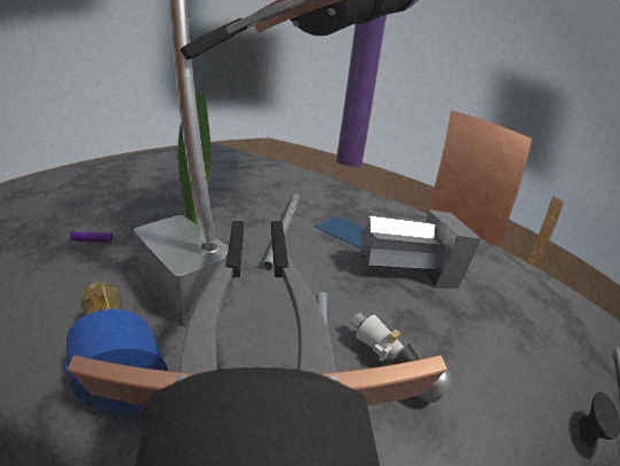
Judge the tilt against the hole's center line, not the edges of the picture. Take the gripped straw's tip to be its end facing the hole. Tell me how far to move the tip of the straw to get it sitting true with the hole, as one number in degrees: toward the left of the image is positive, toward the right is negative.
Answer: 8.3°
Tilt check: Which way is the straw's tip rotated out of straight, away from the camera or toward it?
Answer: The tip is rotated 2.8° toward the camera.
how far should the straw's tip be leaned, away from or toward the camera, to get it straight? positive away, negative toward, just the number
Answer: +2.8°
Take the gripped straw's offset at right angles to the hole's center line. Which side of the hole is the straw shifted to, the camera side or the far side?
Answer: The camera side, 2.5 mm.
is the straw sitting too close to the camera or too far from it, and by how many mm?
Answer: too close to the camera, 2.5 mm
